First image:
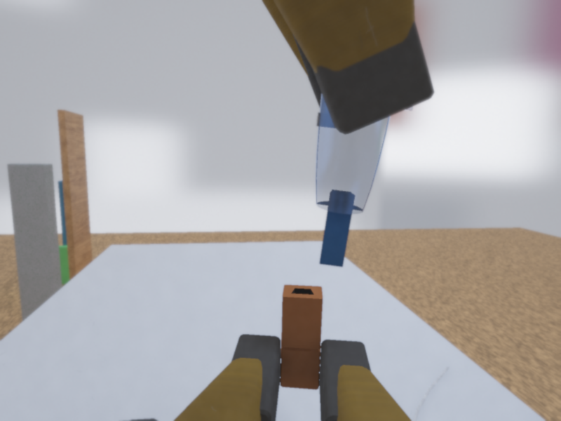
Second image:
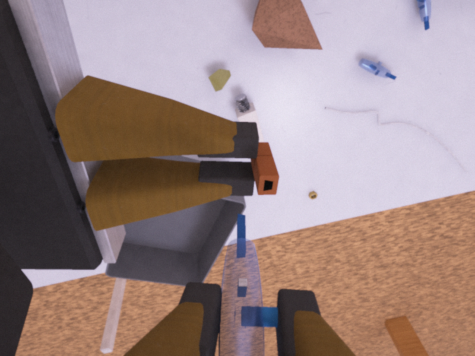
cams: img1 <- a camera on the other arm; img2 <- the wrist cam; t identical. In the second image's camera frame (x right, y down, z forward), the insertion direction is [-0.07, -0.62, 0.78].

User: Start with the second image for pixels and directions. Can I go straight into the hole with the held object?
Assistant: No. Tilt the held object's rear end 6 degrees right and 4 degrees toward the camera, pivoting on its tip. Move the held object 12 mm right and 3 mm toward the camera. Then push it straight in.
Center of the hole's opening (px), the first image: [302, 291]
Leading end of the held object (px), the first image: [330, 263]
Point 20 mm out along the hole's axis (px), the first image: [305, 208]
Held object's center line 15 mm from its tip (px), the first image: [342, 190]
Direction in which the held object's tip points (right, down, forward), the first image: [-0.10, 0.95, 0.28]
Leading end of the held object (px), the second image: [241, 217]
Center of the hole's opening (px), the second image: [268, 185]
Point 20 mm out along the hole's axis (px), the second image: [278, 225]
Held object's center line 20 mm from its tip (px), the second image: [241, 269]
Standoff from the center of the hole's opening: 11 mm
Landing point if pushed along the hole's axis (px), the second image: [238, 196]
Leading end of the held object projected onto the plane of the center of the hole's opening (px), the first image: [327, 314]
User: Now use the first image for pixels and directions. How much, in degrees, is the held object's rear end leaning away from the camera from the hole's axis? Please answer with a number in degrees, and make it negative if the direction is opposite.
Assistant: -5
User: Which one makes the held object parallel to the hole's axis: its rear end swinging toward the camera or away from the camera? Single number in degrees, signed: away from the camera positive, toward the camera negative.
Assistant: 5
